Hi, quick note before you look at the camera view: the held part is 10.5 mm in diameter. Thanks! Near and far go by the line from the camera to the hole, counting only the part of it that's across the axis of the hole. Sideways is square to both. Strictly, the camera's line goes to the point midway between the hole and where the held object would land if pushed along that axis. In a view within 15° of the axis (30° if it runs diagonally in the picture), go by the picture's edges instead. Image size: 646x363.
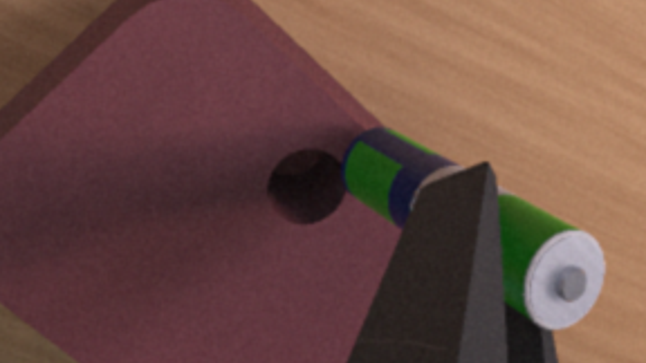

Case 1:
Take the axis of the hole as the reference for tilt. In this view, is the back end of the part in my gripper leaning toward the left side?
No
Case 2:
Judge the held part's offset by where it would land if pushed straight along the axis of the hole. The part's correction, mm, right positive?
-9.6 mm
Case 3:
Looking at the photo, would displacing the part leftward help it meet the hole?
Yes
